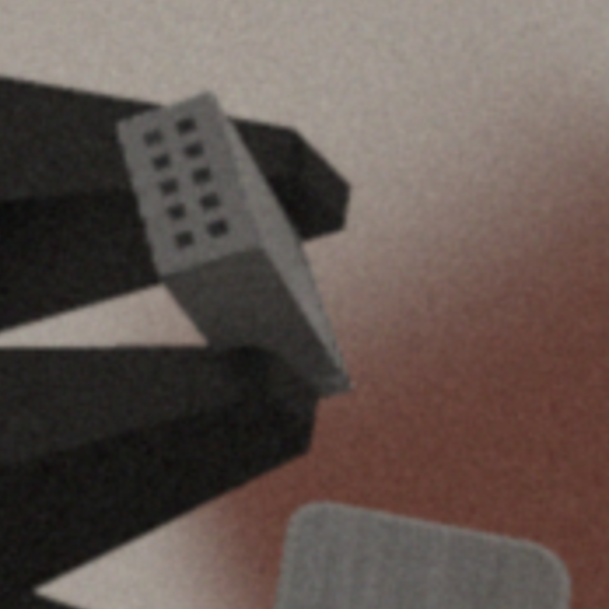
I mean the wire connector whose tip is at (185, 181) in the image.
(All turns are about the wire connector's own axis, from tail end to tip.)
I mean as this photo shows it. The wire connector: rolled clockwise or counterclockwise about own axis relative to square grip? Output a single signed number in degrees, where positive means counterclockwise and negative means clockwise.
21
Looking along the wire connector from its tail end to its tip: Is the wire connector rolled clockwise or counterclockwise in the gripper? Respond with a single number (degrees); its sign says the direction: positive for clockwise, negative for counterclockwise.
21
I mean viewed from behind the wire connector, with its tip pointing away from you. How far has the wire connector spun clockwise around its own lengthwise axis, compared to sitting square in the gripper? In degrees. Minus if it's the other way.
21
